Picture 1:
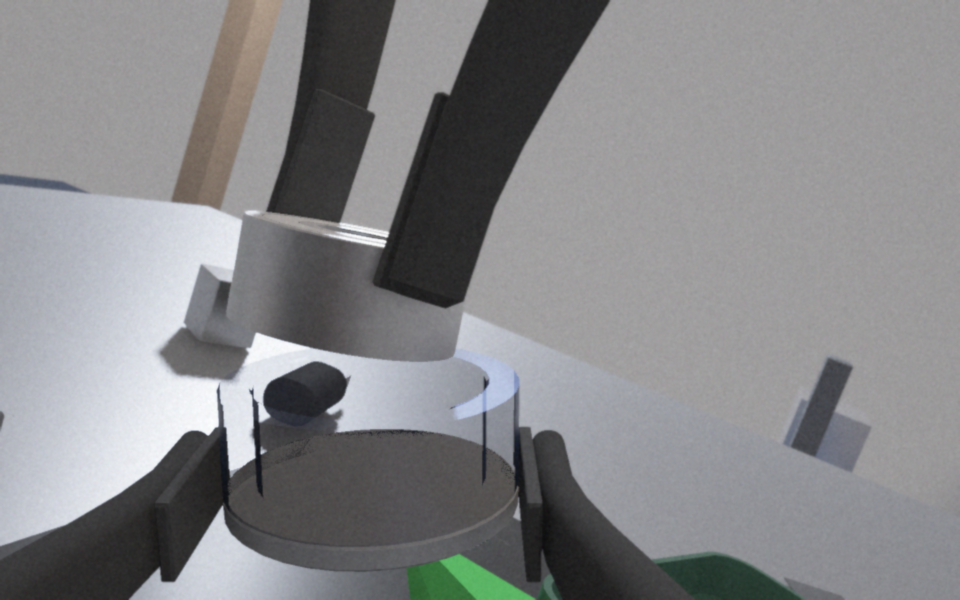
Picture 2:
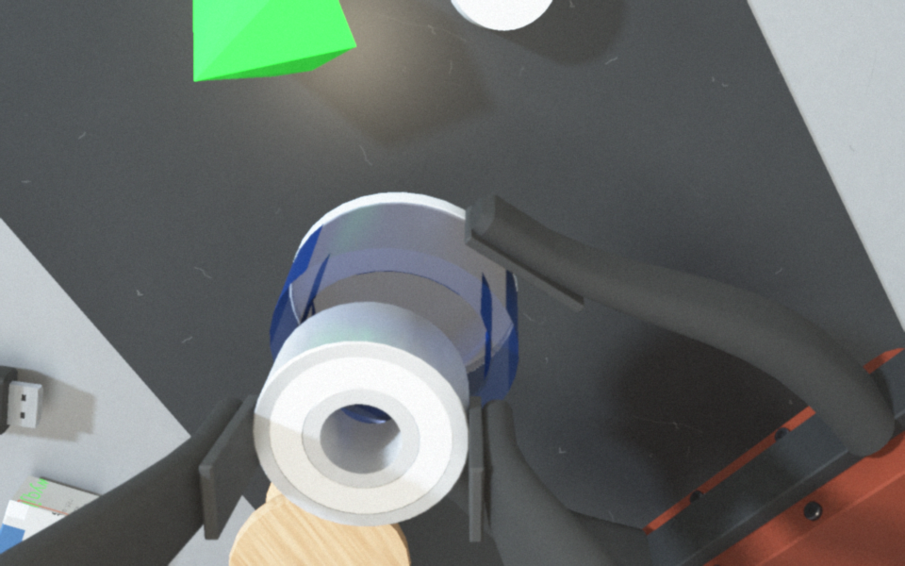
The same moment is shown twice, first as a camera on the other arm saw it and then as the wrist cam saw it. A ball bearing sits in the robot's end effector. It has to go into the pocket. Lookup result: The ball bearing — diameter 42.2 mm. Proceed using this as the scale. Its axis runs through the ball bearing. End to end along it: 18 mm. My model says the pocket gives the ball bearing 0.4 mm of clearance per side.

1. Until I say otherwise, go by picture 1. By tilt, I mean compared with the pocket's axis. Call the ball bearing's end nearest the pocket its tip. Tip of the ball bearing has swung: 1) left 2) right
1

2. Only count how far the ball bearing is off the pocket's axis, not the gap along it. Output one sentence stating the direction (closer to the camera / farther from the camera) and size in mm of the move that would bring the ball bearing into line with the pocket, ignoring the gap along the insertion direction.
Move it 2 mm closer to the camera.

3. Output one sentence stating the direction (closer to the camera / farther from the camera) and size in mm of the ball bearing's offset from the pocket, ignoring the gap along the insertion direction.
The ball bearing is 2 mm farther from the camera.

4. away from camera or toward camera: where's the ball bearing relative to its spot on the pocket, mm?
away from camera, 2 mm

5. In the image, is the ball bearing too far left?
Yes

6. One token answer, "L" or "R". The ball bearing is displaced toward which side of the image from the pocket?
L

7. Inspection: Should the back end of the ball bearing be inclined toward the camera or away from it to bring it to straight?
The back end should be inclined 3.4° toward the camera.

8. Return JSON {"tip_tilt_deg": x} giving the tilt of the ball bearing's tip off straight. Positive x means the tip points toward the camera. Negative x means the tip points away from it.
{"tip_tilt_deg": 3.4}

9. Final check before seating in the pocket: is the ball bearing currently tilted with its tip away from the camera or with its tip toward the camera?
It is tilted with its tip 3.4° toward the camera.
